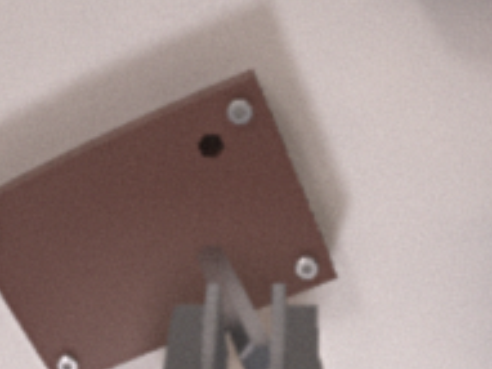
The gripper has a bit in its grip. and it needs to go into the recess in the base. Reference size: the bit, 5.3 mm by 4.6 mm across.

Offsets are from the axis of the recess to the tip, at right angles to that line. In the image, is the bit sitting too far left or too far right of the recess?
Right

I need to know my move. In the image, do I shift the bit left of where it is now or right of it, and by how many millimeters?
Left of it, 0.9 mm

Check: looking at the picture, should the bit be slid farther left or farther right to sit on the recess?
Farther left

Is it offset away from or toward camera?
Away

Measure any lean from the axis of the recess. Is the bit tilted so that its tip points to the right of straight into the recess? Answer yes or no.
no

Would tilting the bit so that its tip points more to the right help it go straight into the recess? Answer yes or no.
yes

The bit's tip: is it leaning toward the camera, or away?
away
